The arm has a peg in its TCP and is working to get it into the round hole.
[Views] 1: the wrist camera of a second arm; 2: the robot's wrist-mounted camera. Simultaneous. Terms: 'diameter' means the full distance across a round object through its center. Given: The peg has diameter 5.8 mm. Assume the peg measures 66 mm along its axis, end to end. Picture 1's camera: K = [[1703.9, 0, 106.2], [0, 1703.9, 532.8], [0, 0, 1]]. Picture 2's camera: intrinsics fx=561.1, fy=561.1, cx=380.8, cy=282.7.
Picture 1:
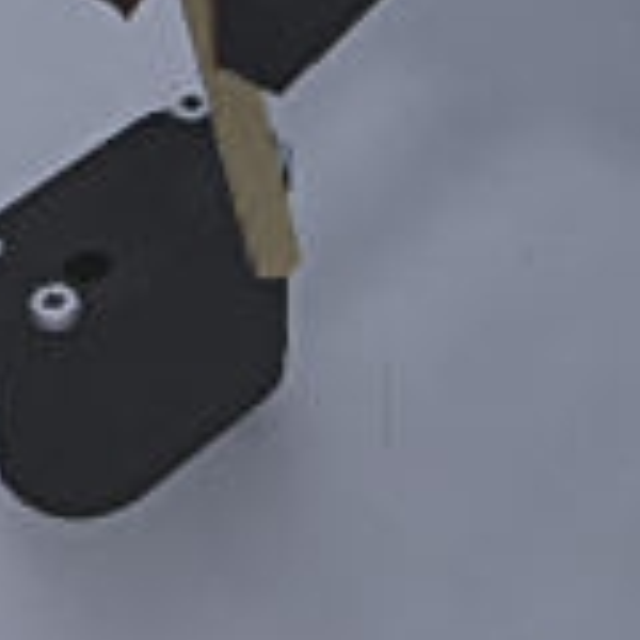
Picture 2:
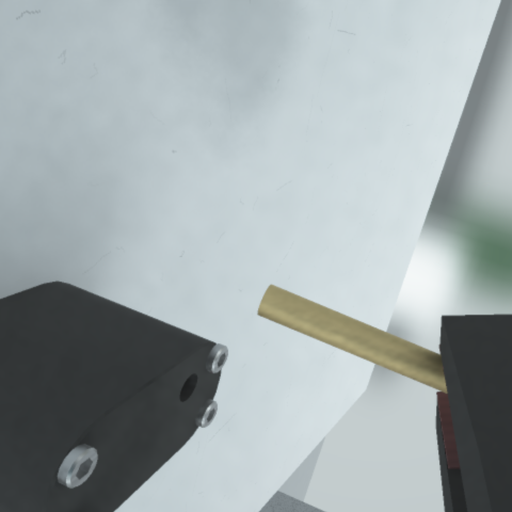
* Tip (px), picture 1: (275, 260)
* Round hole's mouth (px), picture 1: (87, 265)
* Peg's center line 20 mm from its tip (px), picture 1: (242, 126)
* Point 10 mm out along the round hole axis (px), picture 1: (80, 205)
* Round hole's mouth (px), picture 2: (188, 387)
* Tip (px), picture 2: (264, 299)
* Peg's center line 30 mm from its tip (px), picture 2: (424, 366)
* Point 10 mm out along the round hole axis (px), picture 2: (232, 406)
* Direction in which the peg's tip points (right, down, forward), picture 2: [-0.92, -0.39, -0.02]
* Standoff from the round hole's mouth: 14.1 mm
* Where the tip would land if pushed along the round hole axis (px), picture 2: (193, 272)
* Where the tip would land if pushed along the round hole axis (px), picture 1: (274, 346)

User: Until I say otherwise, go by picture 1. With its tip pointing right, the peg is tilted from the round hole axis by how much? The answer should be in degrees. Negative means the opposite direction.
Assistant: 11

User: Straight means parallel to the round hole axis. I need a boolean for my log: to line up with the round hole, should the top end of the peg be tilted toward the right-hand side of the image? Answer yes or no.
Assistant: yes

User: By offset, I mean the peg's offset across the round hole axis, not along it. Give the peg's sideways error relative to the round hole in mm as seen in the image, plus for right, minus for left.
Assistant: +22.8 mm

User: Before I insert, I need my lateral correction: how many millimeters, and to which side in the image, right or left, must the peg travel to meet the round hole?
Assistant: 22.8 mm, left

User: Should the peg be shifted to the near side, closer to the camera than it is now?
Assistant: No

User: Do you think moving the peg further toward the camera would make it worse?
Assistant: Yes

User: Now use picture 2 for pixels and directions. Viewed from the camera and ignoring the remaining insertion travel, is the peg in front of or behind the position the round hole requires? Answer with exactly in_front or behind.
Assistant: in_front
